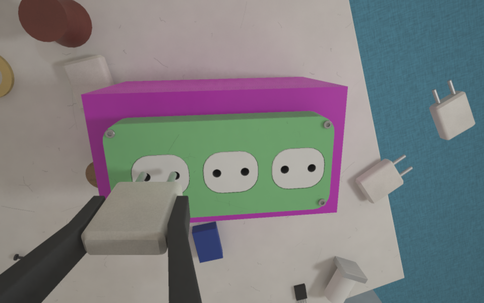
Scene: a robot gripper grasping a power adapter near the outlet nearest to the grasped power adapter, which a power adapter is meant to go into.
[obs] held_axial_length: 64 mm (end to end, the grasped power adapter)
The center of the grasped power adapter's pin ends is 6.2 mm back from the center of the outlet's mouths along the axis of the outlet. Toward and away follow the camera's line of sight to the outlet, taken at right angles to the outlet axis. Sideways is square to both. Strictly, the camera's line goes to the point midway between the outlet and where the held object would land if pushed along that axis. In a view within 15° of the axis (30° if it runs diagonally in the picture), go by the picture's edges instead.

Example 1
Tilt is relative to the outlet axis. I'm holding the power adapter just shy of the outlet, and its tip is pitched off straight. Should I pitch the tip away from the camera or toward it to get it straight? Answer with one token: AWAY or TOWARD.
AWAY

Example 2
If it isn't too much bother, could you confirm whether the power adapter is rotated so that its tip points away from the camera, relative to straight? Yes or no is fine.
No

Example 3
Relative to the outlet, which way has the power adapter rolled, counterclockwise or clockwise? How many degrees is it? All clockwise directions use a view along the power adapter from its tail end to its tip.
Clockwise, 1 degree

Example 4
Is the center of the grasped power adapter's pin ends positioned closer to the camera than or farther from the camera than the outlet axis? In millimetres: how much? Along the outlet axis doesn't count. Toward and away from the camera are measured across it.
Closer, 3.8 mm

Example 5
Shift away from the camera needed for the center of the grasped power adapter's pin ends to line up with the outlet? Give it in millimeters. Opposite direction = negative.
3.8

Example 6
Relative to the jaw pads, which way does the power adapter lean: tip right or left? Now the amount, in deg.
0 degrees

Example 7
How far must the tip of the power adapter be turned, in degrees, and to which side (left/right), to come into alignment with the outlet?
2 degrees, left

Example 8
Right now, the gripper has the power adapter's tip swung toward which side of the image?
Right

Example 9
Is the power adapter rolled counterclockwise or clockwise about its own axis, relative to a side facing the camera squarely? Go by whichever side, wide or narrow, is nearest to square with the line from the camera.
Counterclockwise

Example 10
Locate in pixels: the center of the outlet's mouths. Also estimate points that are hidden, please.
(160, 176)

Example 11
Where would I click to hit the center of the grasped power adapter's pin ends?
(158, 174)

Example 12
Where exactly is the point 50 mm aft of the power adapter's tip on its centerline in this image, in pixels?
(132, 226)

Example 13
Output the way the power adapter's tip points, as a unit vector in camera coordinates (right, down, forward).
[0.00, -0.44, 0.90]

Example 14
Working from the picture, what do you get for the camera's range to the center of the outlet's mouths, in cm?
20.4 cm

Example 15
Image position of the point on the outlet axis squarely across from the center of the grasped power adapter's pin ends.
(159, 180)

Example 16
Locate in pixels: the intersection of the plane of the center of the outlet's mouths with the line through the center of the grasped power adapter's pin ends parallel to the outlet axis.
(160, 170)

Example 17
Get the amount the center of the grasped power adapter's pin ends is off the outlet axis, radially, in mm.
4.2 mm
